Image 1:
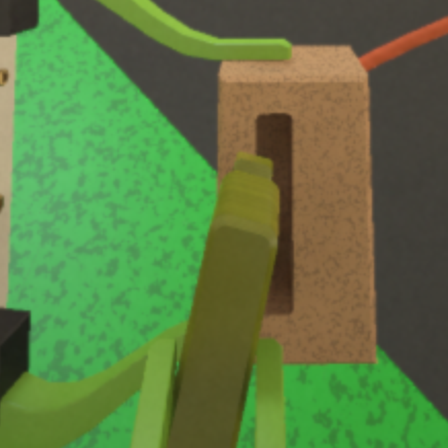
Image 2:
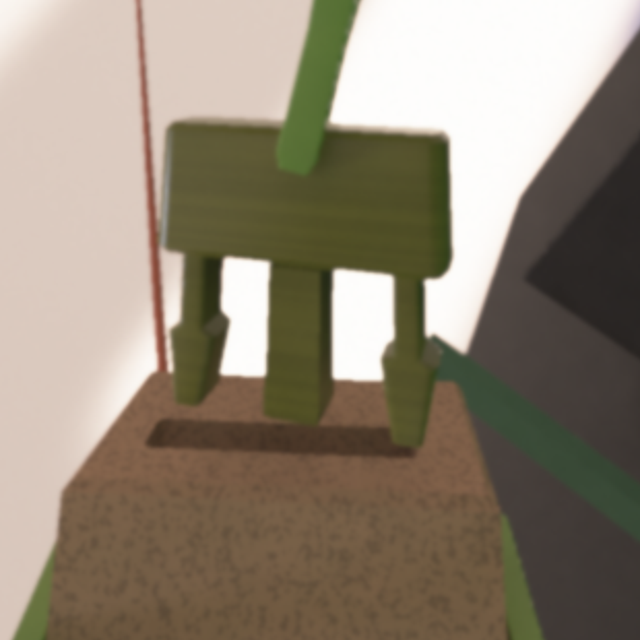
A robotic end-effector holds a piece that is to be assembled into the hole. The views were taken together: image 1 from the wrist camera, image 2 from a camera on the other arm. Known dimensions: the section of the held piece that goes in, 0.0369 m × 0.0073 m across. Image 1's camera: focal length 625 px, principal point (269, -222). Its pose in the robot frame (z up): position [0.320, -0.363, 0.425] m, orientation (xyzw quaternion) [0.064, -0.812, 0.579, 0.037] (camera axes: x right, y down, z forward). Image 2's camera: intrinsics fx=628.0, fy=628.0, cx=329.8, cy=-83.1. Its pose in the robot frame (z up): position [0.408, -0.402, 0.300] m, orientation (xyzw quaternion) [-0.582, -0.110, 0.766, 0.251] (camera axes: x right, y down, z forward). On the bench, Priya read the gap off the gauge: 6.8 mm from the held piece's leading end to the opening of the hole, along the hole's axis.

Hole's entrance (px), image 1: (274, 211)
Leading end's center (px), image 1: (235, 246)
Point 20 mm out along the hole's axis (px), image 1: (277, 265)
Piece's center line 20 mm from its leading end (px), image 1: (224, 311)
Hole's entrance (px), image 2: (281, 437)
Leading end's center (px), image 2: (299, 409)
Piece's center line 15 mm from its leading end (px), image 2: (301, 283)
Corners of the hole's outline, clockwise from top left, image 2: (159, 418), (413, 428), (417, 459), (142, 447)
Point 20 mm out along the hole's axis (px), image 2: (286, 279)
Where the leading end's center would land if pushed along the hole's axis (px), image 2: (298, 471)
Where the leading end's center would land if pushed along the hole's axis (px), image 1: (236, 228)
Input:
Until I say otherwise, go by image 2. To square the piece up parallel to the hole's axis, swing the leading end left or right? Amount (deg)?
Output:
0°
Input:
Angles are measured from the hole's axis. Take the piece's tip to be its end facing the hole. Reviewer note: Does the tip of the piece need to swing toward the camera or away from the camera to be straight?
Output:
The tip needs to swing 3° toward the camera.
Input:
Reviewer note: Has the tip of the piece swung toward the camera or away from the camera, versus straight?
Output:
The tip has swung 3° away from the camera.
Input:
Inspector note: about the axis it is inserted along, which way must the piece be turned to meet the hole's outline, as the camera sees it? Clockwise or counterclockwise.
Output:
counterclockwise
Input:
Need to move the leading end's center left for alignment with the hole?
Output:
Yes
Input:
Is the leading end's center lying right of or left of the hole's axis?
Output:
Right
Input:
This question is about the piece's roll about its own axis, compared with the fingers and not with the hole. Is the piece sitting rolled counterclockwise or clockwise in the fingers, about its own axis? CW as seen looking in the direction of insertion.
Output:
Clockwise
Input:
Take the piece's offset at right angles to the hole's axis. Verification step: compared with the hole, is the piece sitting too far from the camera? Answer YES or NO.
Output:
NO
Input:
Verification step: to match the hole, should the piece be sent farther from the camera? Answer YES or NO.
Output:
YES
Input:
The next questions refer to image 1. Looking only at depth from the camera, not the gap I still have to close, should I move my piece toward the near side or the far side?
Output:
Toward the near side.
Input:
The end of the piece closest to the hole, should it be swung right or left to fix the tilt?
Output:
It should be swung left.
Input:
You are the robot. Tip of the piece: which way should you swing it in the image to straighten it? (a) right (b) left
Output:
b
